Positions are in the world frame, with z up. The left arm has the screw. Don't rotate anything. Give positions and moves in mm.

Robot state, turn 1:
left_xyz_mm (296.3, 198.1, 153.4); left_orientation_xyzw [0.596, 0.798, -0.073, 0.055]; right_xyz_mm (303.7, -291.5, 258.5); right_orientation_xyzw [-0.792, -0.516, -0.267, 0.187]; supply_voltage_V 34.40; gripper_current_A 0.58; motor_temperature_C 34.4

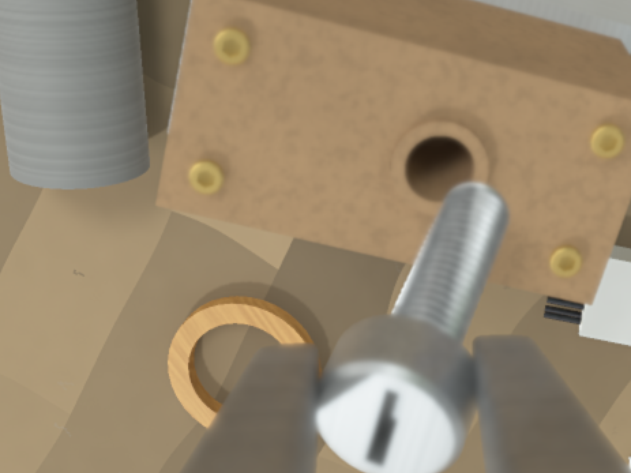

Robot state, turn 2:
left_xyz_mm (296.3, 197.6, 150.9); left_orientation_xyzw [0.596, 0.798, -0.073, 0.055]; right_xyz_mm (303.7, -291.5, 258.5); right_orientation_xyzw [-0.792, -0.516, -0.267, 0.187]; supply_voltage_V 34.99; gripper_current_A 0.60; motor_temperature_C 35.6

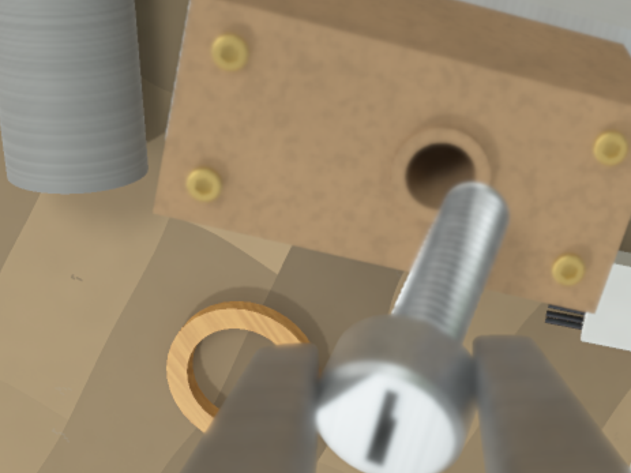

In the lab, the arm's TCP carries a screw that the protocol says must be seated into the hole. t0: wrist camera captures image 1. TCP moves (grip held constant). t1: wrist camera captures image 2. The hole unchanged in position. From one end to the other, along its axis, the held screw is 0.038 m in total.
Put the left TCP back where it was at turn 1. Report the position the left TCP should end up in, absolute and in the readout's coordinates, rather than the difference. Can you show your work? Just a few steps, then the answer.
Now at (296.3, 197.6, 150.9)
Move by (0.0, 0.5, 2.5)
x: 296.3 + 0.0 = 296.3
y: 197.6 + 0.5 = 198.1
z: 150.9 + 2.5 = 153.4
Answer: (296.3, 198.1, 153.4)
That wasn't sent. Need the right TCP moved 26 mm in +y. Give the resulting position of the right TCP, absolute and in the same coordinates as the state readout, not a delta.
(303.7, -265.5, 258.5)
